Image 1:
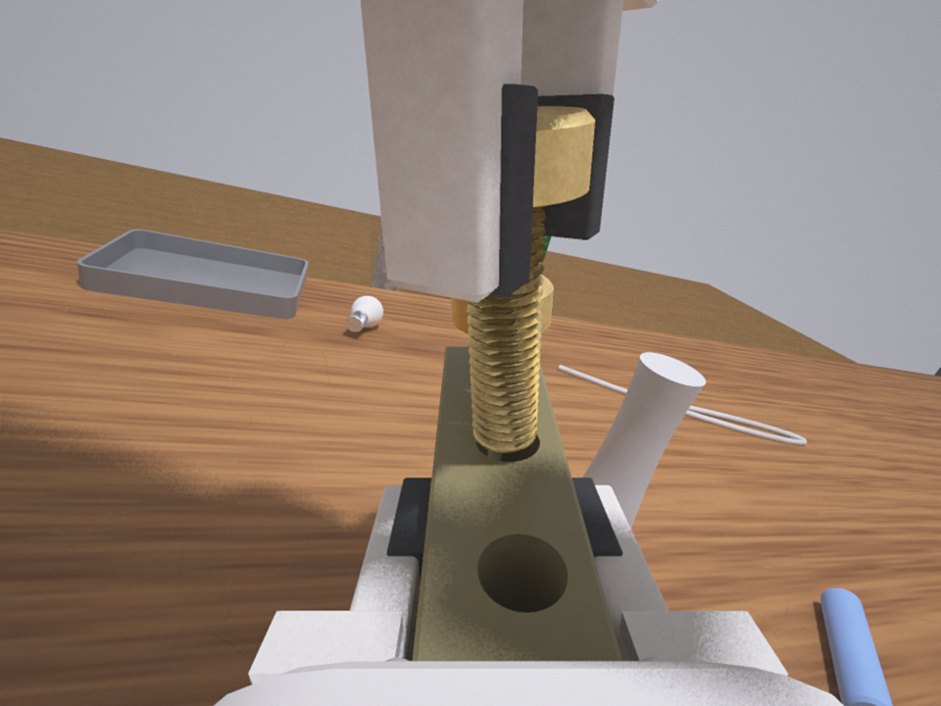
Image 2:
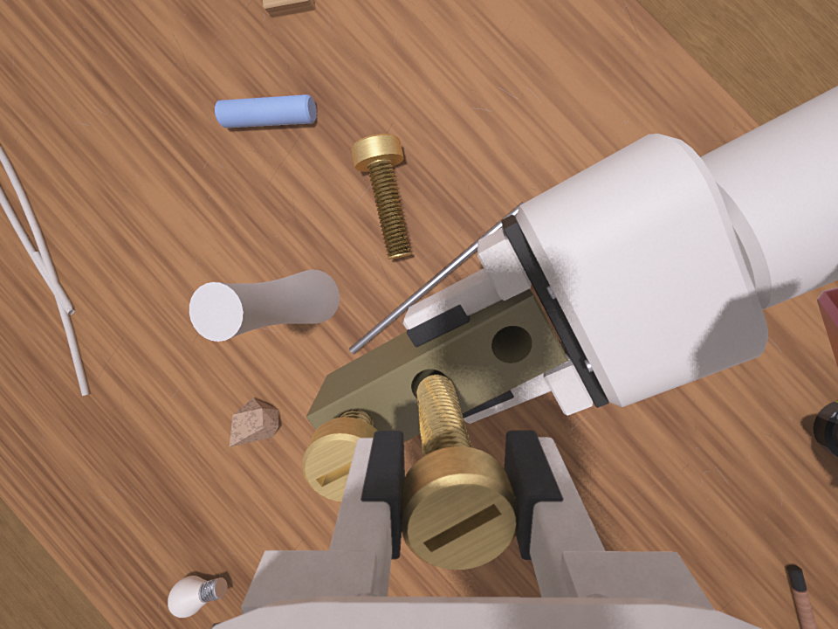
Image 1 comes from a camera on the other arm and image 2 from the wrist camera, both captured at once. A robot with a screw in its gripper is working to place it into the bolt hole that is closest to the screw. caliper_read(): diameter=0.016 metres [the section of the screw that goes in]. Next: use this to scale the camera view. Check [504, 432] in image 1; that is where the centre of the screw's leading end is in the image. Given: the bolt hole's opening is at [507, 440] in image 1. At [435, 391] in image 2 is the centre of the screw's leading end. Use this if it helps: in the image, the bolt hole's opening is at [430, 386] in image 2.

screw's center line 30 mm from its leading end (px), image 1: [504, 324]
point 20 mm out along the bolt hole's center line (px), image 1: [510, 372]
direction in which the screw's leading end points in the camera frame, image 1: [0.04, 0.86, 0.51]
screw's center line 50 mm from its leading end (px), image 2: [451, 473]
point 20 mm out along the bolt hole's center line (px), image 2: [431, 412]
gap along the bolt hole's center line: 4 mm
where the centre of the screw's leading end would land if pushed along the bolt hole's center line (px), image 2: [435, 386]
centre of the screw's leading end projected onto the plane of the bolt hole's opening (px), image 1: [504, 444]
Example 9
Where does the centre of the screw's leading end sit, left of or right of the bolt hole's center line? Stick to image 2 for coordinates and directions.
right
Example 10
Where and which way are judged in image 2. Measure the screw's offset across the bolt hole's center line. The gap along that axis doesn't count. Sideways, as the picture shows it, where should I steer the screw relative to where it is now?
Further left
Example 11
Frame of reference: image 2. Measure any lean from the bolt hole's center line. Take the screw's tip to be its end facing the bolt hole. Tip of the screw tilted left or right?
Left
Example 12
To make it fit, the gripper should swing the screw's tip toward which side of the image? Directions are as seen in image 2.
Right
